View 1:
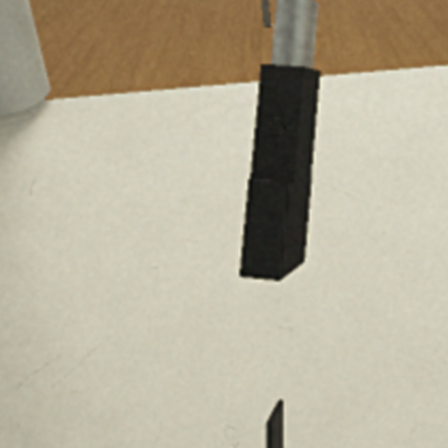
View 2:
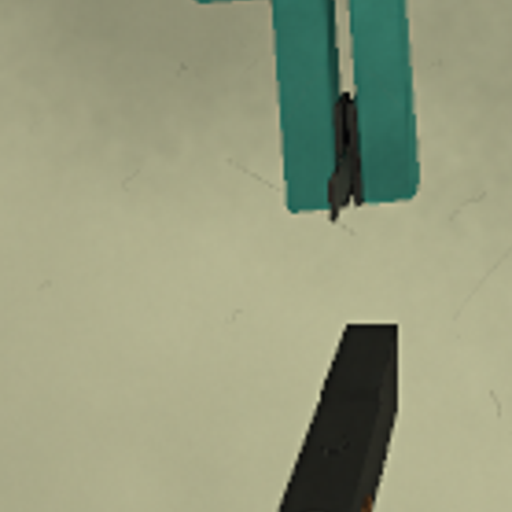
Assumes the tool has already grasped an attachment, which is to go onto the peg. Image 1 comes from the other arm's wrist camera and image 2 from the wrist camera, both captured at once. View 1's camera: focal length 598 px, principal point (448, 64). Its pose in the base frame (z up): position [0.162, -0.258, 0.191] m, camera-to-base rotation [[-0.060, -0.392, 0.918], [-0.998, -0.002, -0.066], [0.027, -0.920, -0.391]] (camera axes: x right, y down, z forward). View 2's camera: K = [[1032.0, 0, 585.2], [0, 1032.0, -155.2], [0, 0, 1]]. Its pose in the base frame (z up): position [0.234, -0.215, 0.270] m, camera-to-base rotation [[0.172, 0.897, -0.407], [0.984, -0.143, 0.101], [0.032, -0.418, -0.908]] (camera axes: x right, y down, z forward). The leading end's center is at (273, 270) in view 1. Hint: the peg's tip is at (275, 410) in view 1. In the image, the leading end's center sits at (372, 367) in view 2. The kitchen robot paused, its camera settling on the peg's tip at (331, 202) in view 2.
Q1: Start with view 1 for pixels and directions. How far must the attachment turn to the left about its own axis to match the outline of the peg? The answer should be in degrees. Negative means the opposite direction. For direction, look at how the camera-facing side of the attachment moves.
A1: -5
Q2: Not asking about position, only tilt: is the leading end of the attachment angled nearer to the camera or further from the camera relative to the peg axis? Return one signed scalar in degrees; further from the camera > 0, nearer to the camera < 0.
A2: -2
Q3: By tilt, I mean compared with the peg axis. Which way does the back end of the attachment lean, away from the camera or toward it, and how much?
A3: Away from the camera, 2 degrees.
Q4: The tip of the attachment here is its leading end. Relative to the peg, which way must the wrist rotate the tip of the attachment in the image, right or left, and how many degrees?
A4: Right, 5 degrees
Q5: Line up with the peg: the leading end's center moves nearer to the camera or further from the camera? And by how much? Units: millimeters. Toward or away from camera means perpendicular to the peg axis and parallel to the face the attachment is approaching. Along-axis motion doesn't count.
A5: 18 mm nearer
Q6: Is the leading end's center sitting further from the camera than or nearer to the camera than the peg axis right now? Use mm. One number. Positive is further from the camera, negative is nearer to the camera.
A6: 18
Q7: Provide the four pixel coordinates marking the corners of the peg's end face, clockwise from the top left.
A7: (277, 398), (284, 398), (272, 422), (264, 422)
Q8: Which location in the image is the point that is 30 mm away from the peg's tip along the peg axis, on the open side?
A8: (276, 168)
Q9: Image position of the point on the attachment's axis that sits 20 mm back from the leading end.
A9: (285, 139)
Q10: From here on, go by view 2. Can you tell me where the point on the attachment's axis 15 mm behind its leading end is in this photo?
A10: (348, 443)
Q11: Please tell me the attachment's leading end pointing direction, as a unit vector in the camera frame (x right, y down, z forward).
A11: [-0.04, -0.05, 1.00]
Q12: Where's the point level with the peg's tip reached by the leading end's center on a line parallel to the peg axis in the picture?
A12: (381, 323)
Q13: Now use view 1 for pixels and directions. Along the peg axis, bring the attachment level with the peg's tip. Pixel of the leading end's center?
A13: (273, 348)
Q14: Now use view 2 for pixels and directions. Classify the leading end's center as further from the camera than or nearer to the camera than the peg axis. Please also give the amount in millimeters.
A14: 14 mm further
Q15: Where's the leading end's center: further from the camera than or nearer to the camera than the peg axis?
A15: Further
